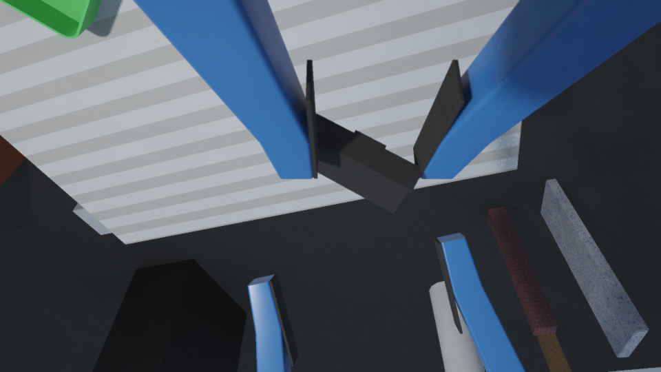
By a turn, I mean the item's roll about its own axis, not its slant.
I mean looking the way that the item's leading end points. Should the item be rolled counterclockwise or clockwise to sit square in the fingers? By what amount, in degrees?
Counterclockwise, 30°
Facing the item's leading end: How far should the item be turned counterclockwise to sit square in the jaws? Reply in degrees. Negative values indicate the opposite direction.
-30
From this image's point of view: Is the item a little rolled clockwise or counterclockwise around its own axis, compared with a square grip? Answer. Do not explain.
Clockwise
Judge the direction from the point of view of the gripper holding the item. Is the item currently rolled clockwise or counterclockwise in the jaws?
Clockwise
